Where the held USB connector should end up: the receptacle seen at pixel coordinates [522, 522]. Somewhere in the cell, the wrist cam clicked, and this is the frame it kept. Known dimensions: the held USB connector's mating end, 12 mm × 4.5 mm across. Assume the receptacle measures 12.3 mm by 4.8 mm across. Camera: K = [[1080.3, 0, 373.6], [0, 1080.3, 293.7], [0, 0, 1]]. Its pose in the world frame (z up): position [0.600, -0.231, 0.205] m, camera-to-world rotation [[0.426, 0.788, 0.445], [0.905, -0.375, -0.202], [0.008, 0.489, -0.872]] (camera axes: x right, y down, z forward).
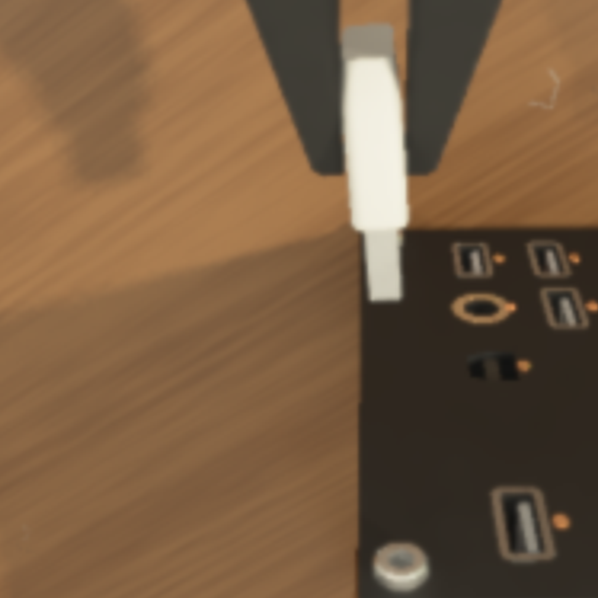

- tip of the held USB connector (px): (385, 280)
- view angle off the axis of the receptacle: 49.2 deg
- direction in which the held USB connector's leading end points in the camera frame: [0.07, 0.87, 0.49]
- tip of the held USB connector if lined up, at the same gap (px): (534, 376)
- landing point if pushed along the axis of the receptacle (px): (385, 413)
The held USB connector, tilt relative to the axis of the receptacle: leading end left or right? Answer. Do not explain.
right
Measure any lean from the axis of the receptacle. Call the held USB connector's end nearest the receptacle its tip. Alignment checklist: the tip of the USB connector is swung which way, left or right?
right
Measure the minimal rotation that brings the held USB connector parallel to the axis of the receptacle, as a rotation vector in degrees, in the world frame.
[0, 0, -4]
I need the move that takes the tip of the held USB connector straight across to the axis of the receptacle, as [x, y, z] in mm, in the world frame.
[7.6, 16.4, 25.3]
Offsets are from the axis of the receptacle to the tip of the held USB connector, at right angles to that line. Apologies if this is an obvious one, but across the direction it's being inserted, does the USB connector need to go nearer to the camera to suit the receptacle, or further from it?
nearer
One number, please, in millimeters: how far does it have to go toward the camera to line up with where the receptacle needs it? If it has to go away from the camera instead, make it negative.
+23.6 mm
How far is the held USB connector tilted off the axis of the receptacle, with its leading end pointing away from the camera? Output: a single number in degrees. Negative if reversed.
0.5
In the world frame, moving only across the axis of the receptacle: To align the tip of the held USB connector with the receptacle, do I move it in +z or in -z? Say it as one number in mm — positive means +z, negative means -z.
25.3
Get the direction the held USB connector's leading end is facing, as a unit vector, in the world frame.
[0.93, -0.36, 0.00]
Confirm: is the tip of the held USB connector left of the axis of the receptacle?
yes
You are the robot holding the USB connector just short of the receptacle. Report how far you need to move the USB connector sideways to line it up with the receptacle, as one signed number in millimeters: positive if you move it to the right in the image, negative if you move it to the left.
+20.3 mm
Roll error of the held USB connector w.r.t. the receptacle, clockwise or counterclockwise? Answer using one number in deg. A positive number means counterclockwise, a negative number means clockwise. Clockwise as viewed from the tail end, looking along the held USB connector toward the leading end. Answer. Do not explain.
0.0
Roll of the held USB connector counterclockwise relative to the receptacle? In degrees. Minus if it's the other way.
0.0
